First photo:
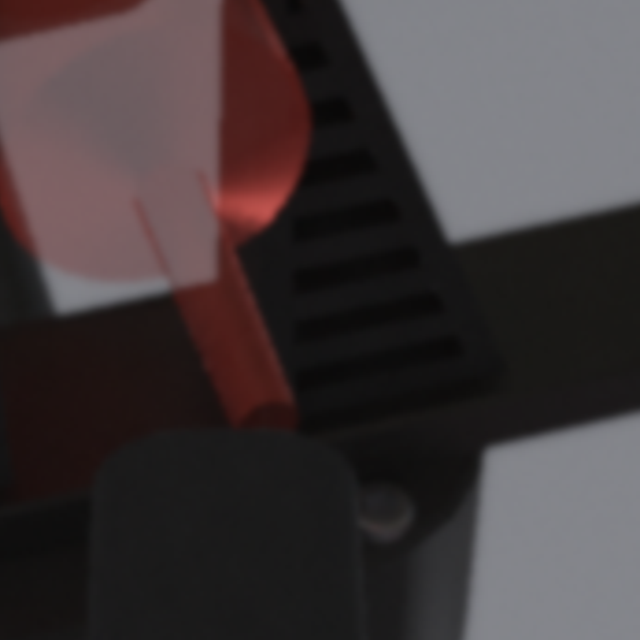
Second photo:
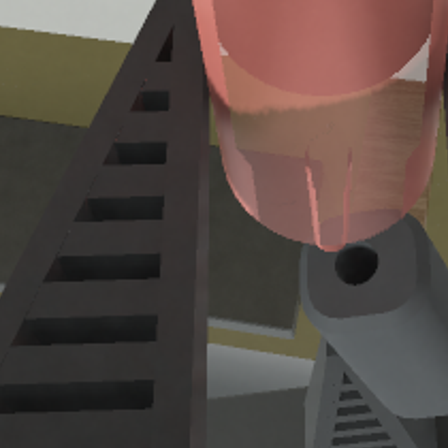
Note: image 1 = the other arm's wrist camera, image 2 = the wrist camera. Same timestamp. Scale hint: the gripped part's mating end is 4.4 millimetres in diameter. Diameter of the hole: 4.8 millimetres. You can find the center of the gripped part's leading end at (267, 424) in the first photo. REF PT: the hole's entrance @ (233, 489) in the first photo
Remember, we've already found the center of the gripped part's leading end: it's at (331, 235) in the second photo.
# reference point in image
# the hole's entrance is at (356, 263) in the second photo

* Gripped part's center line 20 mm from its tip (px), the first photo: (168, 189)
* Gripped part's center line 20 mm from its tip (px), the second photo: (328, 155)
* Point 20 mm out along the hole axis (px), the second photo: (298, 183)
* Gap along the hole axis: 2.7 mm
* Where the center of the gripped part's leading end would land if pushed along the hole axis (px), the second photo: (338, 245)
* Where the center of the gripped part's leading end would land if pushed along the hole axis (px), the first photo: (268, 463)
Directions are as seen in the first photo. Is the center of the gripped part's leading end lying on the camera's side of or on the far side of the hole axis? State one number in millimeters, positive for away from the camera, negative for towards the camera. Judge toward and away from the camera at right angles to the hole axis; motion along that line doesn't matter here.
-2.2
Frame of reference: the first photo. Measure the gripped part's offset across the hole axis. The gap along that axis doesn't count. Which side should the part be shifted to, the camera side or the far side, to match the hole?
The far side, 2.2 mm.
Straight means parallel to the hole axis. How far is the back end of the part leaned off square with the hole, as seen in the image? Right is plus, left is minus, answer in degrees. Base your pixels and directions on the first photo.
-16°
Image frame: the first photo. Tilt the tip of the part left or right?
Left
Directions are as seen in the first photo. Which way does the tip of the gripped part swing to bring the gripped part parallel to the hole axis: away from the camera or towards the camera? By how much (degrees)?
2° away
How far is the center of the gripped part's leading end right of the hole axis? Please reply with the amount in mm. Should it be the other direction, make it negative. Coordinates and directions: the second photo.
-1.9
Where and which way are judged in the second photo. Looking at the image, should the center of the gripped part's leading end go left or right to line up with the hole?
Right
